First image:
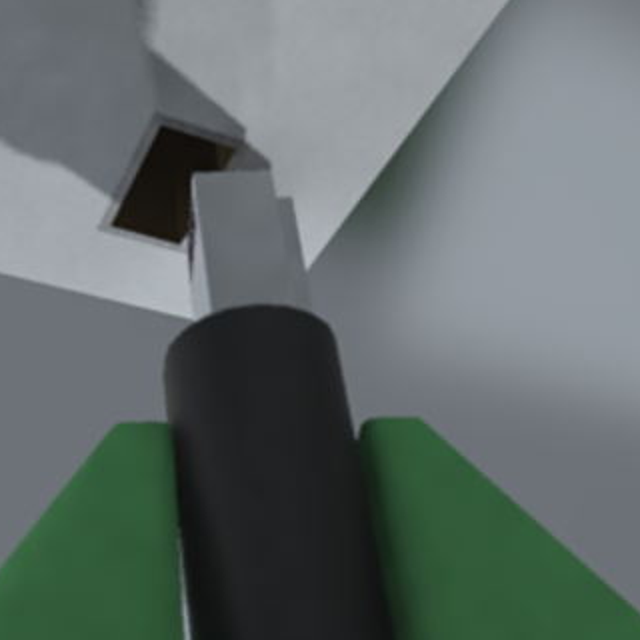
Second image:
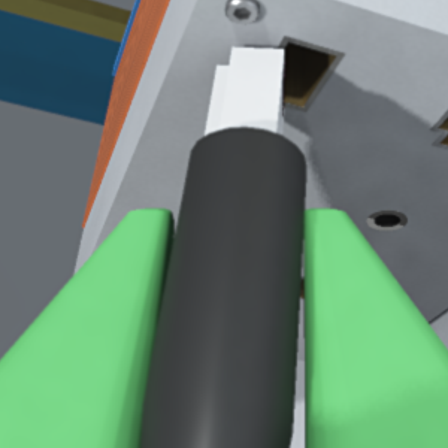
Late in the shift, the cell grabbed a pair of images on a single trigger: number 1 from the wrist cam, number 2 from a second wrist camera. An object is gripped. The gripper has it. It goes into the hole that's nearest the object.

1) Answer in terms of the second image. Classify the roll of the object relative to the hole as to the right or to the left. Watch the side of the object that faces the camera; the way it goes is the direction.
left
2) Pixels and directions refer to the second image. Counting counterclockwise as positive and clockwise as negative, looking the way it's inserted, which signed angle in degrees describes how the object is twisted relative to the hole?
22°
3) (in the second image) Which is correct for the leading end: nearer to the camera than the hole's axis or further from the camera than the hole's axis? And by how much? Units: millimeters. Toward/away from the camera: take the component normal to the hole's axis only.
nearer, 1.4 mm
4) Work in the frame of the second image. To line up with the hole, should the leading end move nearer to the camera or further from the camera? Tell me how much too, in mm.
further, 1.4 mm
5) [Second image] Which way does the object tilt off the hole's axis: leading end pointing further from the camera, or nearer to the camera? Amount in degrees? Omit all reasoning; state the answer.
further, 5°
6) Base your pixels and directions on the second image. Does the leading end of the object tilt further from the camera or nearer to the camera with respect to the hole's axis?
further
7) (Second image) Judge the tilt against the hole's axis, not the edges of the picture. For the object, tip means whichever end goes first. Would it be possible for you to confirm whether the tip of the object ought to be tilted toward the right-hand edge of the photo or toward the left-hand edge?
It ought to be tilted toward the left-hand edge.
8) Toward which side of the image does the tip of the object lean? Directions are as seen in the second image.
Right
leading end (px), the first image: x=226, y=217
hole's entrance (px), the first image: x=171, y=188
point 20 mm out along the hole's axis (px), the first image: x=187, y=370
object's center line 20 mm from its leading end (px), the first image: x=255, y=412
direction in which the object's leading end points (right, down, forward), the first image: [-0.10, -0.89, 0.44]
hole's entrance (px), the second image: x=295, y=75
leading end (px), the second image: x=259, y=79
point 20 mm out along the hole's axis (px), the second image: x=292, y=202
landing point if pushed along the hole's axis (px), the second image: x=260, y=67
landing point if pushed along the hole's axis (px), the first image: x=224, y=201
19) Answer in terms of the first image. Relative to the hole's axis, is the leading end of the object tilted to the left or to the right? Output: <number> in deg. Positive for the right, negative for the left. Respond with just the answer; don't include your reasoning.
-1
